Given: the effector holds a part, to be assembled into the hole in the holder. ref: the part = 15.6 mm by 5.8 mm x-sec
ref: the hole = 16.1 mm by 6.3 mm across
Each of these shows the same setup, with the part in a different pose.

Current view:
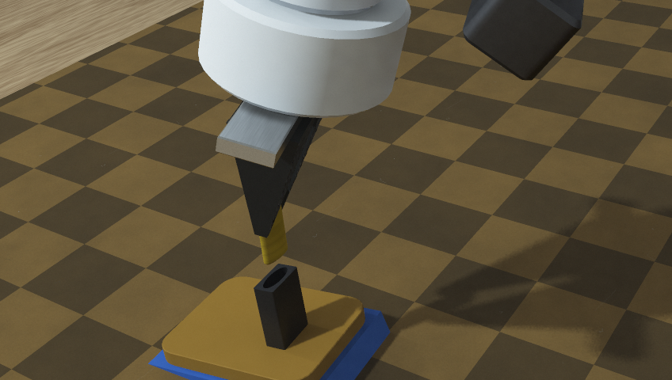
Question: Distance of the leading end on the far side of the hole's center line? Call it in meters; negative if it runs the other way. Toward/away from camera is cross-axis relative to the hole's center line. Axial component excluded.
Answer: 0.0004
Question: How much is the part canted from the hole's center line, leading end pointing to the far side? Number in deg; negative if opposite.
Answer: -3
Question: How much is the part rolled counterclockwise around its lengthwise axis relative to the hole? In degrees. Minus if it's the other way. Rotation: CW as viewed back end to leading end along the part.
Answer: -1
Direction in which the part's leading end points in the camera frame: [0.12, 0.91, 0.40]
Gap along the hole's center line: 0.0091 m

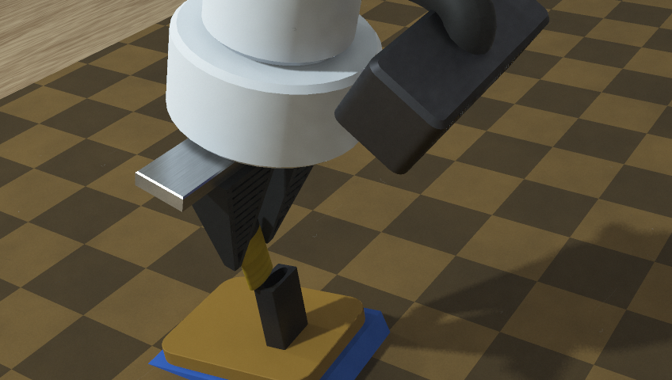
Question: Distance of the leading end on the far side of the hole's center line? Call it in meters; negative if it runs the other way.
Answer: -0.0012
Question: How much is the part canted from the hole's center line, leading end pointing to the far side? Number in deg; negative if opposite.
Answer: 13
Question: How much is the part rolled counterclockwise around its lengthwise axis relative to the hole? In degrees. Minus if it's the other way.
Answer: -3
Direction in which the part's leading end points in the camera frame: [0.17, 0.74, 0.65]
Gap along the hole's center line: 0.0016 m

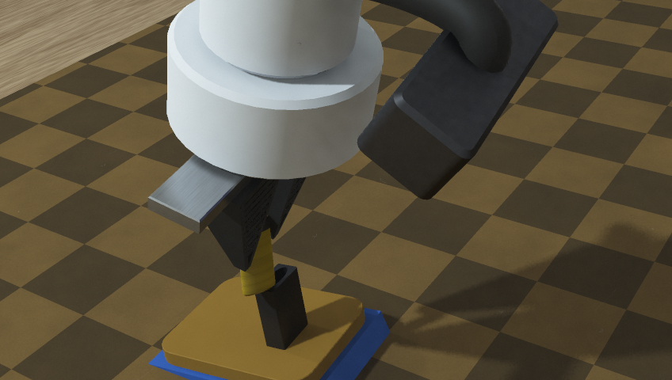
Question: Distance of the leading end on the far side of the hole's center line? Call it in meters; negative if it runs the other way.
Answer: -0.0092
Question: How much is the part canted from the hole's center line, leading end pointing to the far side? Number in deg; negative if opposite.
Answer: -8
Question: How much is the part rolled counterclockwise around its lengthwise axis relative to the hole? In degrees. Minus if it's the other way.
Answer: -20
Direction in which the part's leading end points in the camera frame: [0.07, 0.95, 0.31]
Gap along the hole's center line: 0.0012 m

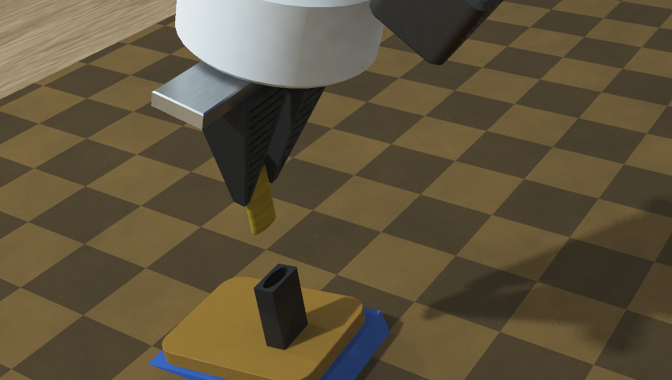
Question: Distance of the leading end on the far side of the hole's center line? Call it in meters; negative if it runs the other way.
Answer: 0.0000
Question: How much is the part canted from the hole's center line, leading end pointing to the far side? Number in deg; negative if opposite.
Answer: 0
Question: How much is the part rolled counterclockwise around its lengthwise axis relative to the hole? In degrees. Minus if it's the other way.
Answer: 0
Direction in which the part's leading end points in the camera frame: [0.15, 0.88, 0.46]
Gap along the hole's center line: 0.0244 m

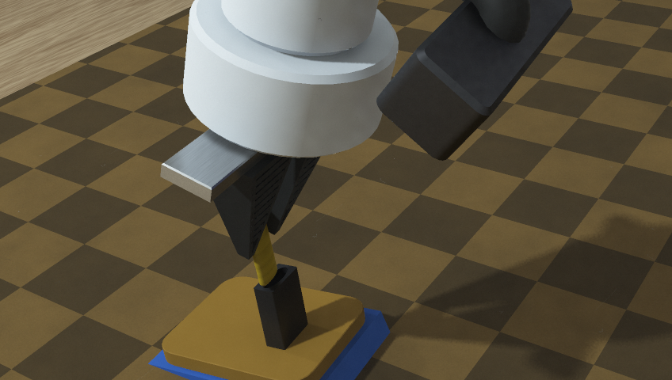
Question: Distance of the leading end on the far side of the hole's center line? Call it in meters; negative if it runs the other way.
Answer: -0.0032
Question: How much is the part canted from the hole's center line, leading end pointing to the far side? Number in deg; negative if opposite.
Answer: -3
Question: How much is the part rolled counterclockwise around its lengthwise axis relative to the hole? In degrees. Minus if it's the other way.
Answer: 15
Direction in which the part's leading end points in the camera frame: [0.18, 0.90, 0.40]
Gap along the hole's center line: 0.0026 m

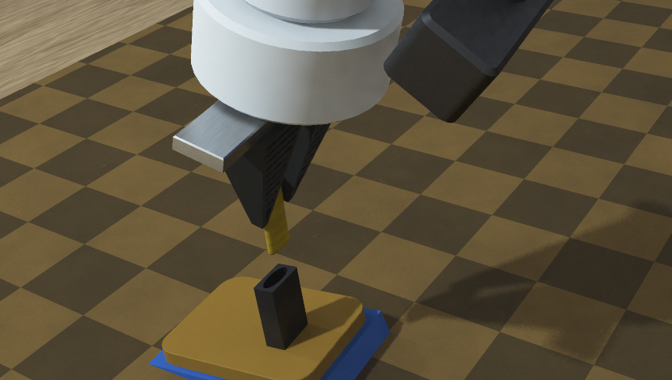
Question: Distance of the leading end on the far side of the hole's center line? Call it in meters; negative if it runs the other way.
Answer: 0.0040
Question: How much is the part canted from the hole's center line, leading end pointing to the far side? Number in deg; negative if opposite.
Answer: -3
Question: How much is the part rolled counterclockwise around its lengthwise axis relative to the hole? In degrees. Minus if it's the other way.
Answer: 5
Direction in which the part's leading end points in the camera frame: [0.12, 0.91, 0.41]
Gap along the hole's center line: 0.0113 m

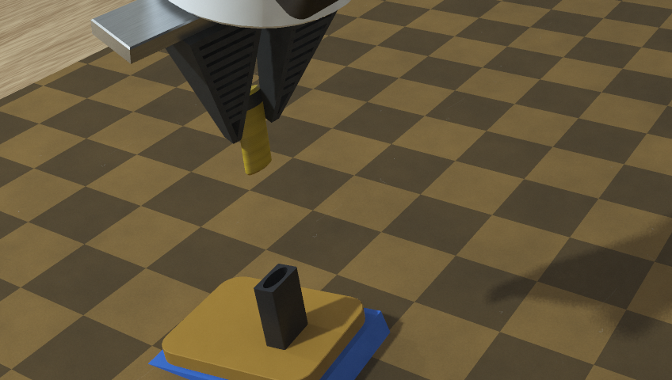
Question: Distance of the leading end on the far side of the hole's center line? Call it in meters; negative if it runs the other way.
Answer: -0.0034
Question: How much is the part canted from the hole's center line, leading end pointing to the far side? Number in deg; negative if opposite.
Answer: -3
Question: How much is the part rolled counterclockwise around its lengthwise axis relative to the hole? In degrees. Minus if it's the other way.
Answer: -1
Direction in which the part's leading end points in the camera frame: [0.11, 0.91, 0.40]
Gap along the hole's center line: 0.0514 m

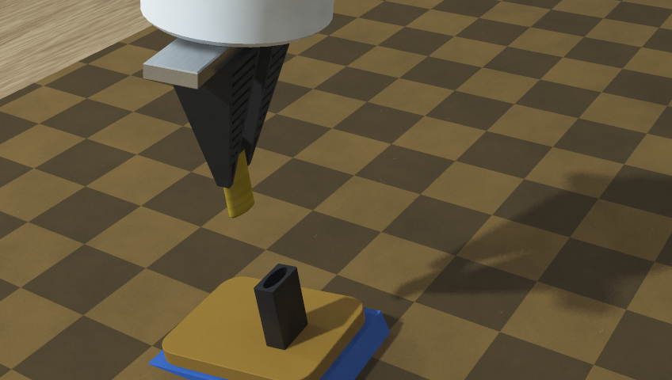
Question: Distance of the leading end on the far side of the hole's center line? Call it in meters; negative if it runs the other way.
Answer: 0.0166
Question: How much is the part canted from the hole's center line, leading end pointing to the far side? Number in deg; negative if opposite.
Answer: -5
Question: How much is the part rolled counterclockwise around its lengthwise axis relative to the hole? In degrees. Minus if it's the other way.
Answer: -3
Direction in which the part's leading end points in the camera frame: [0.14, 0.91, 0.38]
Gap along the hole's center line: 0.0244 m
